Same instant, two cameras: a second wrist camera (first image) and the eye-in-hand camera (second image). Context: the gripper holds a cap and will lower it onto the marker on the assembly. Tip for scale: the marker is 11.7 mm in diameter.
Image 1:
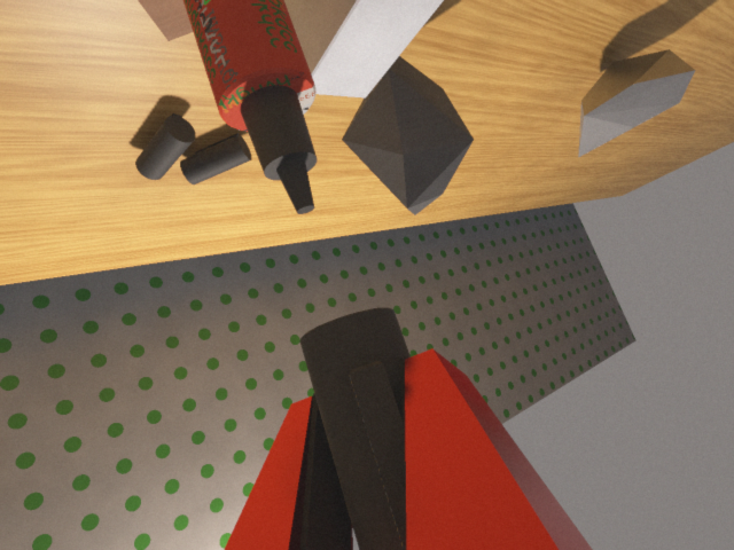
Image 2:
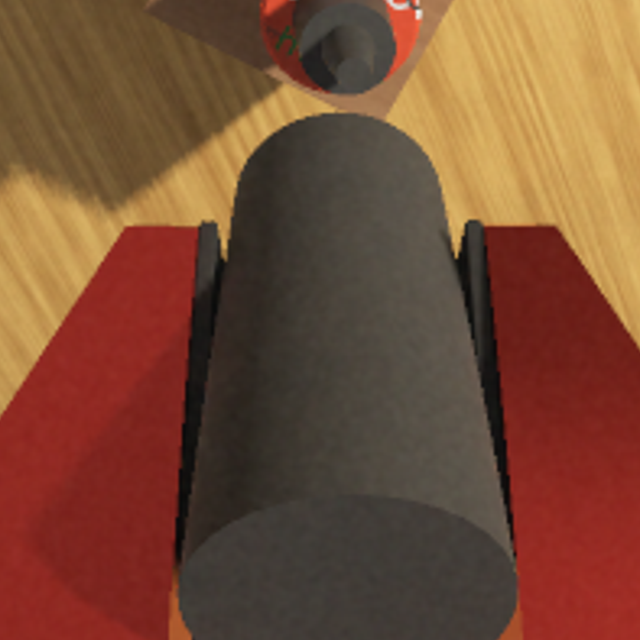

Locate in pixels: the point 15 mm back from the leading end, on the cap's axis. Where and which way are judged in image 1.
x=375, y=413
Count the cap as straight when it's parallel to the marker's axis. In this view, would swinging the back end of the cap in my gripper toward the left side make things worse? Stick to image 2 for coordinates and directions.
Yes
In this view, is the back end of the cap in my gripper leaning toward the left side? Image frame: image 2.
Yes
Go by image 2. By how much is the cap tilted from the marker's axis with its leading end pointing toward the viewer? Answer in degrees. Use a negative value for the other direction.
+5
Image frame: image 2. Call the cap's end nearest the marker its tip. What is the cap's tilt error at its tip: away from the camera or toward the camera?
The tip is off by 5° toward the camera.
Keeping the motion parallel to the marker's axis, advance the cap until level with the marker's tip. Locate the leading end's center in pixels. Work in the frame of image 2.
x=325, y=109
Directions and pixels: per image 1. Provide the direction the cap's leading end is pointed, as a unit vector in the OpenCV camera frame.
[-0.31, -0.91, 0.28]
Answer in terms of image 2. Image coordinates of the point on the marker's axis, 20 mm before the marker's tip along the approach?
x=370, y=145
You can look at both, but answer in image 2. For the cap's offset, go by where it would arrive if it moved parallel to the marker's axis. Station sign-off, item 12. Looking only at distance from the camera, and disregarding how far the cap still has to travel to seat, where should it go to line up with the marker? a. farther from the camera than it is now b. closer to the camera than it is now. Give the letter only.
b
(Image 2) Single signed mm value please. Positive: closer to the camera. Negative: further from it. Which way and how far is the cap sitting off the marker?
-3.2
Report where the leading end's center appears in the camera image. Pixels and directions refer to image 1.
x=347, y=325
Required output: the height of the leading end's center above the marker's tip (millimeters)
23.4
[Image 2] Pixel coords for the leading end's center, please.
x=338, y=203
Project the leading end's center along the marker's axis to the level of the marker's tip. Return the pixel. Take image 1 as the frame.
x=304, y=200
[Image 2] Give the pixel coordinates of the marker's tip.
x=353, y=74
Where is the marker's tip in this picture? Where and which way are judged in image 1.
x=305, y=210
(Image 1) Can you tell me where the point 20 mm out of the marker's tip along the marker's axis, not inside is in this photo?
x=340, y=310
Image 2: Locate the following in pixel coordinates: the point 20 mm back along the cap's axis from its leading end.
x=342, y=356
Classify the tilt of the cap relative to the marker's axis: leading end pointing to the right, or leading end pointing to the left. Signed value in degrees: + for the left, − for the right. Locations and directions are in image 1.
-1
